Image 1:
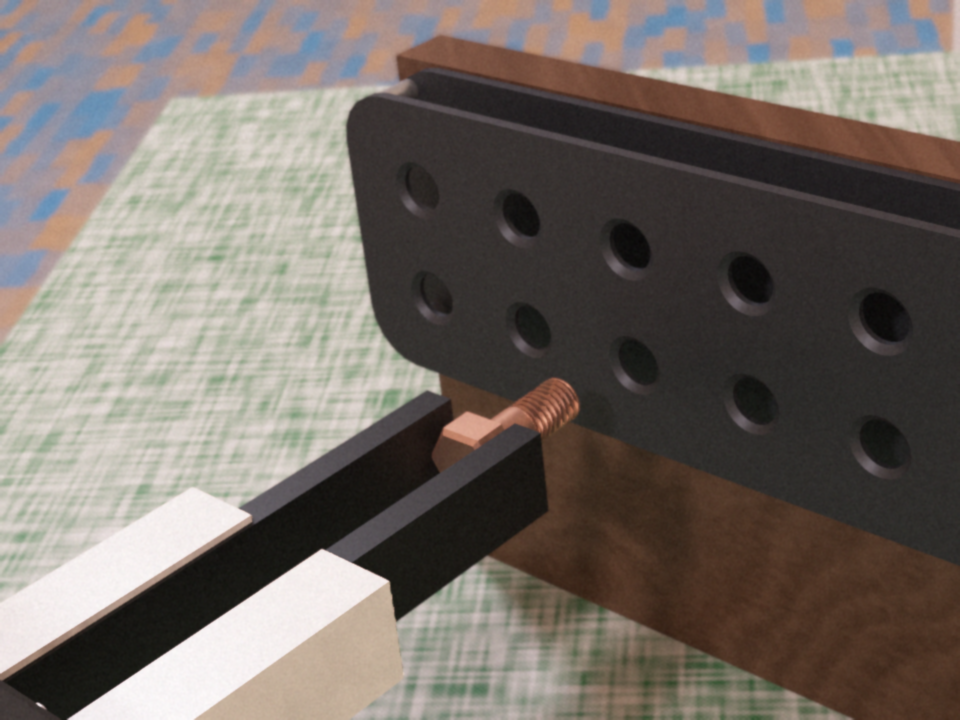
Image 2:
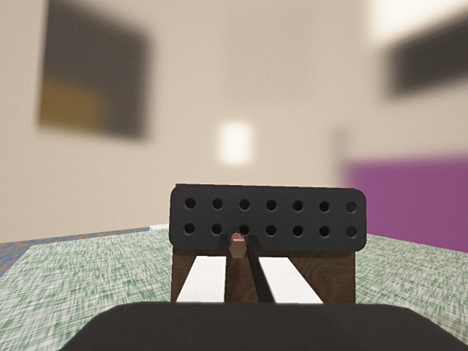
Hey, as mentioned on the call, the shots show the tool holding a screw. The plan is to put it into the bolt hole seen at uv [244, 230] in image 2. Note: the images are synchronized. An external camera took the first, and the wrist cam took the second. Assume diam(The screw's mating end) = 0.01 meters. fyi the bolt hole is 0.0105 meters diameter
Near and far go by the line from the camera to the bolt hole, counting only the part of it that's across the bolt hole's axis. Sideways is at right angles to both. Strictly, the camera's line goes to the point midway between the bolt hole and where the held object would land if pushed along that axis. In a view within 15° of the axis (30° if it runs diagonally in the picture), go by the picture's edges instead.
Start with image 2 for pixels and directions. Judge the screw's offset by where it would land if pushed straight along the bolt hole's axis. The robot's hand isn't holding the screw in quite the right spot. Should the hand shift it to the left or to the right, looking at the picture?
It should shift it to the right.

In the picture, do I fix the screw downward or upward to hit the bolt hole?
Fix it upward in the picture.

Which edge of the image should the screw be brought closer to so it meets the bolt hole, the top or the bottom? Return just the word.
top
